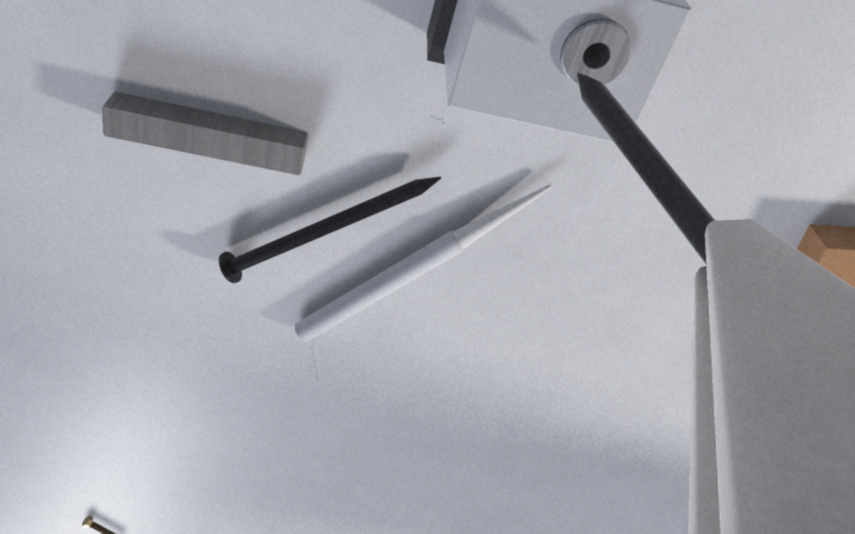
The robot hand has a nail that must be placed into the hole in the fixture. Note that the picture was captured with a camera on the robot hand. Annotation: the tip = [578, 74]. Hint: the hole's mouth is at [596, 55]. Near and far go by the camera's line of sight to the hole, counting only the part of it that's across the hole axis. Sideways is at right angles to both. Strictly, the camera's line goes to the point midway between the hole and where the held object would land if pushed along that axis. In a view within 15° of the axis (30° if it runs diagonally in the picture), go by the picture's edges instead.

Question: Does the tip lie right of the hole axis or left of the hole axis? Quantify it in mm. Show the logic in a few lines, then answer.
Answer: Tip at [578, 74], hole at [596, 55]
Gap along the axis ≈ 2.8 mm
Pushed straight in, it lands at [576, 67]
Its miss has a component of 23.6 px left
Scale that way ≈ 5.54 px/mm
Offset = 23.6 / 5.54 = 4.3 mm
Answer: Left, 4.3 mm

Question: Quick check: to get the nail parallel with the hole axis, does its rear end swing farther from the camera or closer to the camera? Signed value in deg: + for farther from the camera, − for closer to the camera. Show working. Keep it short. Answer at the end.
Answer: Tip at [578, 74]
30 mm back along its center line: [651, 166]
If it were straight, that would be at [611, 156]
The difference has a component of 27.9 px farther from the camera
At about 5.23 px/mm, that's 27.9 / 5.23 = 5.3 mm
Its rear end leans asin(5.3 / 30) = 10° that way, so its tip points closer to the camera
Answer: -10

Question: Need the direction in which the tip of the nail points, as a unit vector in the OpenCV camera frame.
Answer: [-0.23, -0.67, 0.70]

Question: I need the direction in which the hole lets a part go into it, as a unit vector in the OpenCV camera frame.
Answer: [0.00, -0.63, 0.77]
